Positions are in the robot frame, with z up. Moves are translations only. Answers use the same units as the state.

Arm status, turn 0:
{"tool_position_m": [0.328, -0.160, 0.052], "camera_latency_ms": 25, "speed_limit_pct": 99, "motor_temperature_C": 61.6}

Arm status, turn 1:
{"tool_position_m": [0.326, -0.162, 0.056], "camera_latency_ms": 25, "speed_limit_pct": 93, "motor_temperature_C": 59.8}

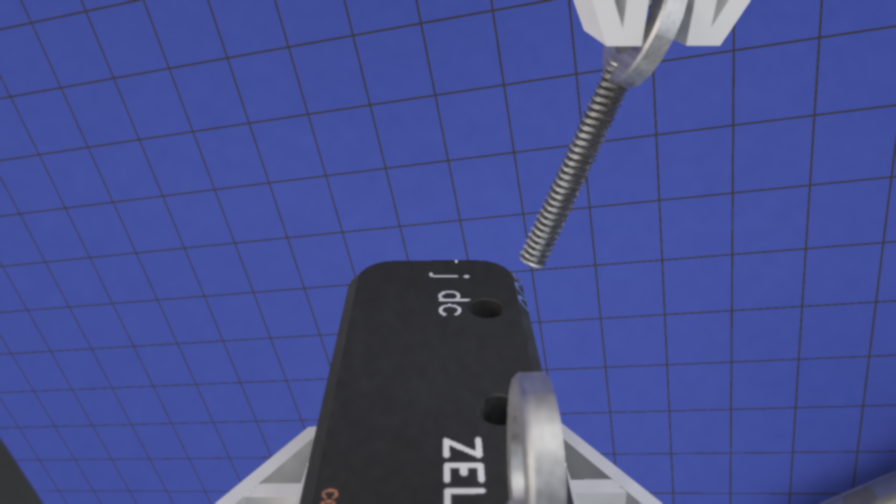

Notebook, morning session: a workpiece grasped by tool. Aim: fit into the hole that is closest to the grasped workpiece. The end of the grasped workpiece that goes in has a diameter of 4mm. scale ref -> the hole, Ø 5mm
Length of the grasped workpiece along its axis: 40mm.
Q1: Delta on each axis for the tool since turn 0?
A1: [-0.002, -0.002, 0.004]
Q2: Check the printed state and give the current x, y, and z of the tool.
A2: [0.326, -0.162, 0.056]
